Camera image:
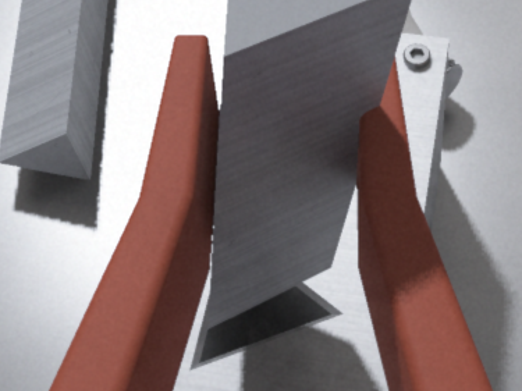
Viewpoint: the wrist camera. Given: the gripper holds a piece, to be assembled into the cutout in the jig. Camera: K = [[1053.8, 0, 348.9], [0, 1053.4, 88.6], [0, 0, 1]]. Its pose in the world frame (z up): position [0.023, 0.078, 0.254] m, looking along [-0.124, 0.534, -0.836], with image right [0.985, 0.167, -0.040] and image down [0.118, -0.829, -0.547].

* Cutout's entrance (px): (253, 300)
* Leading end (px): (252, 264)
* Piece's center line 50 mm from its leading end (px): (275, 93)
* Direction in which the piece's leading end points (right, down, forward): [-0.13, 0.53, 0.84]
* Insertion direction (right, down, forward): [0.04, 0.55, 0.84]
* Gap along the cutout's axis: 13 mm
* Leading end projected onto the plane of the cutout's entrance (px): (261, 297)
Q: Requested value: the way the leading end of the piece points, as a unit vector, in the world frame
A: [-0.17, -0.02, -0.99]
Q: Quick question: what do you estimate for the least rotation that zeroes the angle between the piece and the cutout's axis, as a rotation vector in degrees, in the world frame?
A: [1, -10, 0]
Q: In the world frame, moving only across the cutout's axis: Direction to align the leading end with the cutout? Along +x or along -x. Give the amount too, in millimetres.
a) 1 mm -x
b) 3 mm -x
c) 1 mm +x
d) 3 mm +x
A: a
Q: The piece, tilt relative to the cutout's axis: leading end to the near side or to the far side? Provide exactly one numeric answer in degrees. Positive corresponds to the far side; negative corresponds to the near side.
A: 4
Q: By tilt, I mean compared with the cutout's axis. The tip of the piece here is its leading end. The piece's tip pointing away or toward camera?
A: away
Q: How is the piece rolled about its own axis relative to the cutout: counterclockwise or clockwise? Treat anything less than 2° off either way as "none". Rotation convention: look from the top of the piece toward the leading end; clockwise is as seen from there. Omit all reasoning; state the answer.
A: Counterclockwise
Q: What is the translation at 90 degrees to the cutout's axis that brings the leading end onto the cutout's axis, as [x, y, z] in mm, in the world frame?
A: [-1.2, -0.8, 0.0]
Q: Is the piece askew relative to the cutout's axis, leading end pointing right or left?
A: Left
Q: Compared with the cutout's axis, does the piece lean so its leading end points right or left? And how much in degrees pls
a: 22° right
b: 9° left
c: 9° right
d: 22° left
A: b
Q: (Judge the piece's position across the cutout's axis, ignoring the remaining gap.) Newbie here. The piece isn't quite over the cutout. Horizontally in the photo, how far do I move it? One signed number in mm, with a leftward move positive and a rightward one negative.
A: +1 mm
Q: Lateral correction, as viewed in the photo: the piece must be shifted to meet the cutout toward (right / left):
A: Left
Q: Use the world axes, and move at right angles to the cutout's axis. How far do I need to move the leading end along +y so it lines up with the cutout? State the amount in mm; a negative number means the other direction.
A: -1
